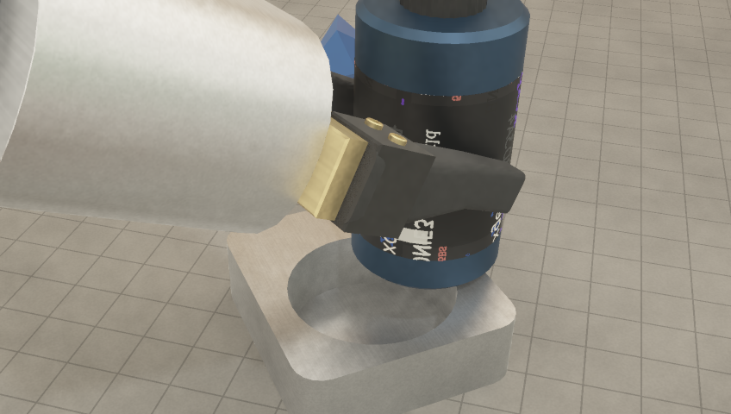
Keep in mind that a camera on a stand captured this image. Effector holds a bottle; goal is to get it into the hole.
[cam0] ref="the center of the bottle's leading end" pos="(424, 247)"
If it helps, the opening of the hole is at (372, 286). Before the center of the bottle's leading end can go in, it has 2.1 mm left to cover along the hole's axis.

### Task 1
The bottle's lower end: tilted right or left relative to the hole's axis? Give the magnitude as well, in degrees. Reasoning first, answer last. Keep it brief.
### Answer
Lower end at (424, 247)
50 mm back along its center line: (435, 104)
If it were straight, that would be at (434, 105)
The difference has a component of 0.7 px right
At about 3.55 px/mm, that's 0.7 / 3.55 = 0.2 mm
Its top leans asin(0.2 / 50) = 0° that way
Answer: 0 deg
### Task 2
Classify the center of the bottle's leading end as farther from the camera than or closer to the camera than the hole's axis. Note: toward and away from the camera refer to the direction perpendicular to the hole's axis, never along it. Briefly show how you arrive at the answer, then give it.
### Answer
Lower end at (424, 247), hole at (372, 286)
Gap along the axis ≈ 2.1 mm
Pushed straight in, it lands at (423, 252)
Its miss has a component of 36.3 px farther from the camera
Scale that way ≈ 2.0 px/mm
Offset = 36.3 / 2.0 = 18.2 mm
Answer: Farther
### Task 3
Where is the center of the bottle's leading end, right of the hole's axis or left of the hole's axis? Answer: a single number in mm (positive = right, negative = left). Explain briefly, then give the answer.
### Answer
Lower end at (424, 247), hole at (372, 286)
Gap along the axis ≈ 2.1 mm
Pushed straight in, it lands at (423, 252)
Its miss has a component of 49.8 px right
Scale that way ≈ 3.24 px/mm
Offset = 49.8 / 3.24 = 15.4 mm
Answer: 15.4
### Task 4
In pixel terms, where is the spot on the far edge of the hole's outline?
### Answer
(376, 236)
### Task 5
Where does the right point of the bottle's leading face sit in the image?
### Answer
(491, 251)
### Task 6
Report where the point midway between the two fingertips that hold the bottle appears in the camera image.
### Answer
(437, 145)
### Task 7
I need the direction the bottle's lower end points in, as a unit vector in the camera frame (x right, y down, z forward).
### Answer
[-0.02, 0.83, 0.56]
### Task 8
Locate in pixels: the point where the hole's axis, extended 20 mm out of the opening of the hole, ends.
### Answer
(373, 231)
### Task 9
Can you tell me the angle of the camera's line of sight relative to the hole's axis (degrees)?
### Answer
51 deg
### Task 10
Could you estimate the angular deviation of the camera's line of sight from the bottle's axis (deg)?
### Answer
54 deg
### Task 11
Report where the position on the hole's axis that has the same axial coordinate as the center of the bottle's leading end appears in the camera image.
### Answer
(372, 280)
